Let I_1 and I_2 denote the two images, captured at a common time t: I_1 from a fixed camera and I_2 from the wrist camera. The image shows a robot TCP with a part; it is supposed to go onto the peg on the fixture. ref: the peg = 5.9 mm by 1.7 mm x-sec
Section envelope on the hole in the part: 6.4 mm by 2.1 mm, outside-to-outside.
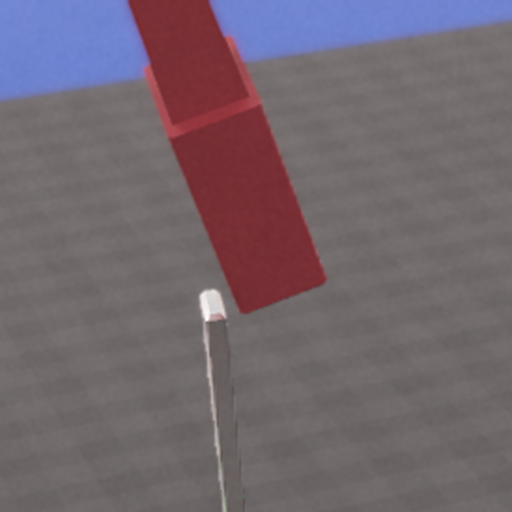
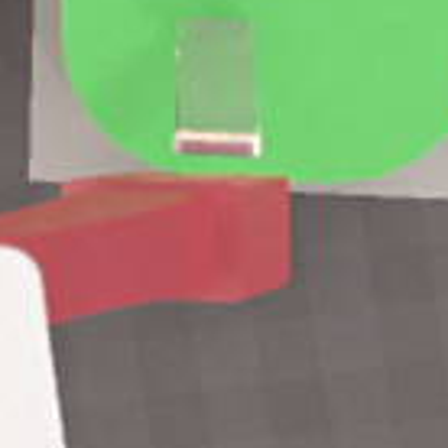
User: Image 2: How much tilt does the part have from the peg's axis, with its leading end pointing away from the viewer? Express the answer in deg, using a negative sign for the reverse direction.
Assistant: +15

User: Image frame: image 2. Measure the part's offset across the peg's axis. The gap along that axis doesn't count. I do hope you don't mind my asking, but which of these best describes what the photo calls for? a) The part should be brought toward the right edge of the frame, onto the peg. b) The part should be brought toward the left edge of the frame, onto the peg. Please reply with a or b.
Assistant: a

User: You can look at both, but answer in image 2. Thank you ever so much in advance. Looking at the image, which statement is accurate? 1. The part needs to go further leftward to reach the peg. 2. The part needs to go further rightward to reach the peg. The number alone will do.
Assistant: 2

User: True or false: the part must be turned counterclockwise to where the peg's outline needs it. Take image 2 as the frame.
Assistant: False

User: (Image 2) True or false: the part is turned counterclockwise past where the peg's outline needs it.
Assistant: True

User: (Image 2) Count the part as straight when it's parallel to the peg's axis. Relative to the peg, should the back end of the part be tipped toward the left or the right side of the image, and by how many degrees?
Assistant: Toward the right side, 11 degrees

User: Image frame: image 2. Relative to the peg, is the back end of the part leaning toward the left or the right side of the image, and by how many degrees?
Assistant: Toward the left side, 11 degrees

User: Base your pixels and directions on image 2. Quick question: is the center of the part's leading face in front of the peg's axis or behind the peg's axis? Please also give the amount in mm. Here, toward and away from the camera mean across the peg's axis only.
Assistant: Behind, 5.0 mm

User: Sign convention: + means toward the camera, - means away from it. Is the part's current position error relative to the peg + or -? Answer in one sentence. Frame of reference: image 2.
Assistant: The error is -.
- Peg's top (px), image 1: (212, 301)
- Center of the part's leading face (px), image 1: (270, 263)
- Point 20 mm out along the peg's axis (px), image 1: (187, 67)
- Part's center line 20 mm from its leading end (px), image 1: (190, 59)
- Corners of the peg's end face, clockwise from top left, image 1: (204, 290), (214, 289), (220, 313), (209, 314)
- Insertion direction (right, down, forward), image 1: [0.03, 0.88, 0.48]
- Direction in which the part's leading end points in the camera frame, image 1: [0.23, 0.71, 0.67]
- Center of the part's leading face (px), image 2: (204, 228)
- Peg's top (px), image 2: (216, 146)
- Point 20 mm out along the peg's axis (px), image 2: (216, 234)
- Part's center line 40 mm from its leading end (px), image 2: (67, 258)
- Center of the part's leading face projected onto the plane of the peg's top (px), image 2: (204, 214)
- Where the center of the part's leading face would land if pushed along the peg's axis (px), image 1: (273, 297)
